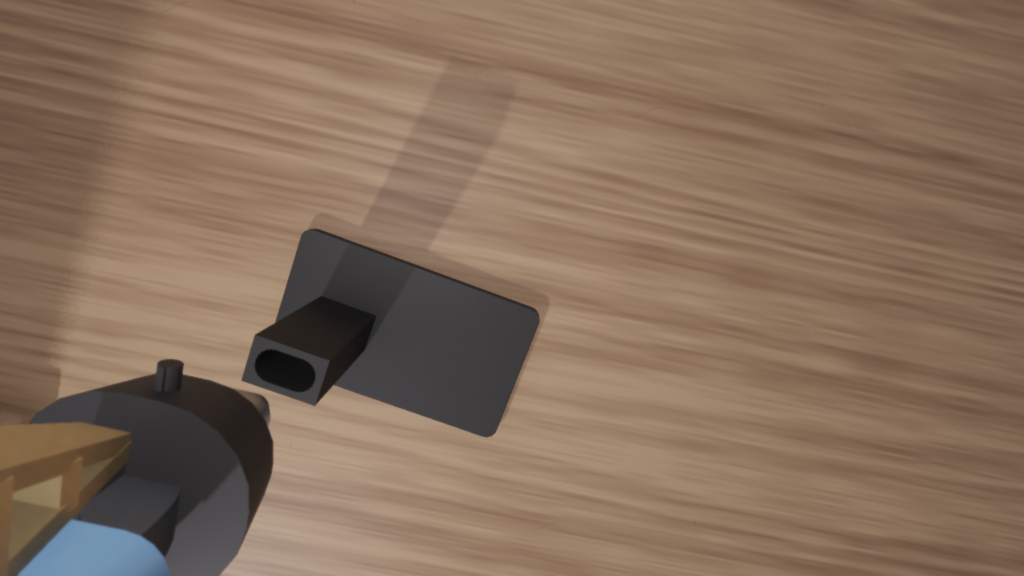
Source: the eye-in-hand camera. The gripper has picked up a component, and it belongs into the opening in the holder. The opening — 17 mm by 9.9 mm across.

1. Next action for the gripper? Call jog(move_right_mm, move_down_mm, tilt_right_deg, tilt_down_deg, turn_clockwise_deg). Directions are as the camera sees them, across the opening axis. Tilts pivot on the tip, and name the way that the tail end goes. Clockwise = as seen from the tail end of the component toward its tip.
jog(0.1, 0.0, 0, 0, 7)
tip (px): x=243, y=404
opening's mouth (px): x=285, y=370
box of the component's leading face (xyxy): [218, 388, 269, 420]
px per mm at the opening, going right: 3.6
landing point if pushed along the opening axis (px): x=284, y=370
